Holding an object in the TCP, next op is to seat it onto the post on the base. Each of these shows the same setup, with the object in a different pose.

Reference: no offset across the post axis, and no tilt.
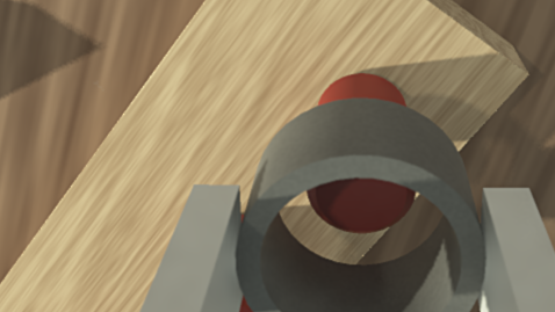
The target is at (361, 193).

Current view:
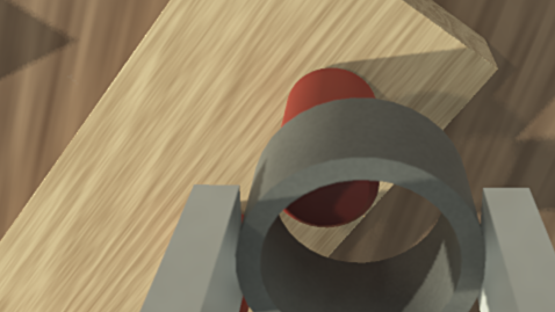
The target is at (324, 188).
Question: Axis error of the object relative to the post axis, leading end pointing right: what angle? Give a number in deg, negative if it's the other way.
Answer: -0.8

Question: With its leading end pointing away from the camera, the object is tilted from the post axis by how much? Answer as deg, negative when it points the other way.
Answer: -0.2

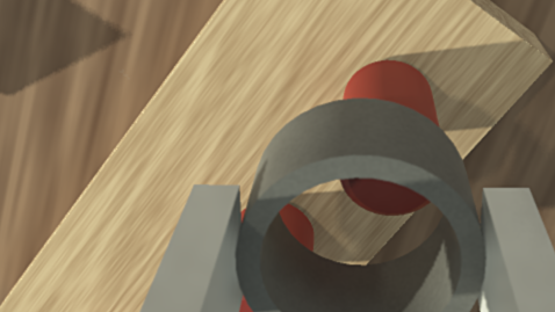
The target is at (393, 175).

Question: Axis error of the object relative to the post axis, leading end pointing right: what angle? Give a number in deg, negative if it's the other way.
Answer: 0.0

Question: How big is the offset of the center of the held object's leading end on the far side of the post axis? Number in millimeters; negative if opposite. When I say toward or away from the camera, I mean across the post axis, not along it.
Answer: 1.9

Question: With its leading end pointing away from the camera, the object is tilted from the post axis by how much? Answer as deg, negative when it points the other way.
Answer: 0.0

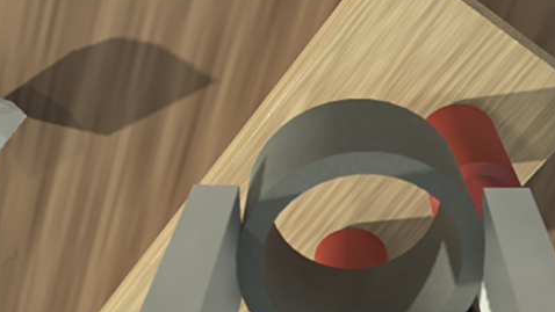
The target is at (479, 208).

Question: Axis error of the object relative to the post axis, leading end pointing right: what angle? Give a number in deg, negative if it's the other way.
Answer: -2.6

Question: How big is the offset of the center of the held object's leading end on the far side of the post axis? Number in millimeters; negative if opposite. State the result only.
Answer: -21.9

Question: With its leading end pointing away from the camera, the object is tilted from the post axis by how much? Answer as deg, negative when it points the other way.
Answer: 0.6

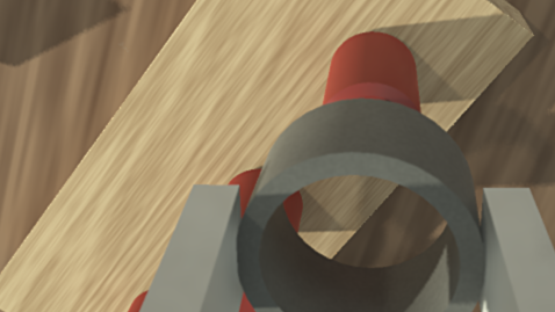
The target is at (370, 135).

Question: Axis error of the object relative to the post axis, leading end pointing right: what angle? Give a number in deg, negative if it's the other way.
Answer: 2.3

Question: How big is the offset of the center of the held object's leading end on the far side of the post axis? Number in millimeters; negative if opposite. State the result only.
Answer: 7.2

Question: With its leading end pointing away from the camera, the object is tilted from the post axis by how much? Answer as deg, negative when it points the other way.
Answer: 0.7

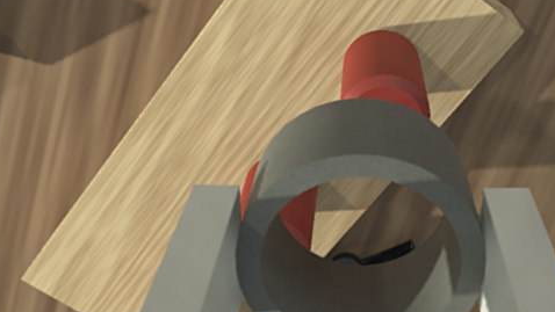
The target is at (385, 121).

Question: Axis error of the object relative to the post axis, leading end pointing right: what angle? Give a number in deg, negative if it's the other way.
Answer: 0.0

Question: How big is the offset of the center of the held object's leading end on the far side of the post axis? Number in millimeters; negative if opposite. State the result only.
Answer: 0.2

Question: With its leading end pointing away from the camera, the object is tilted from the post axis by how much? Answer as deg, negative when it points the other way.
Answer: 0.0
